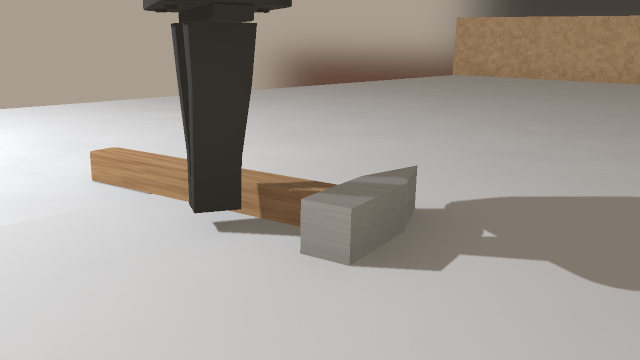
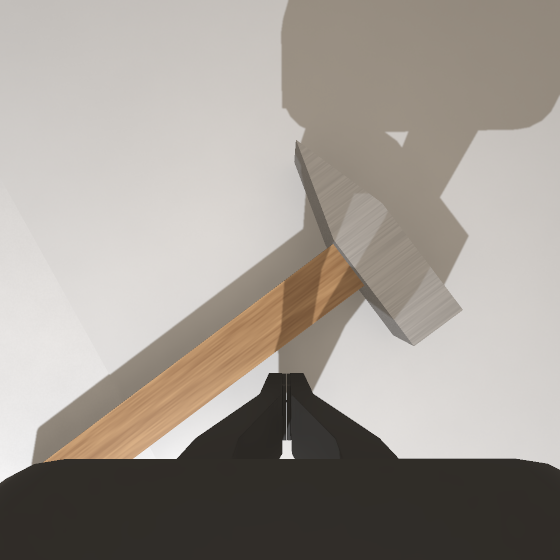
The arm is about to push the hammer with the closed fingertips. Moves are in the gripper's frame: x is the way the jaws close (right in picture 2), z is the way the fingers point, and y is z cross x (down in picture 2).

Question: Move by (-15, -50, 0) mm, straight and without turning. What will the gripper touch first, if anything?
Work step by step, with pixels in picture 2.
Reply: Path of the gripper's tip: (286, 398) to (250, 280)
Height above the table: 8 mm to 8 mm
After 7 mm, a finger hits the hammer at (260, 362).
Answer: The hammer
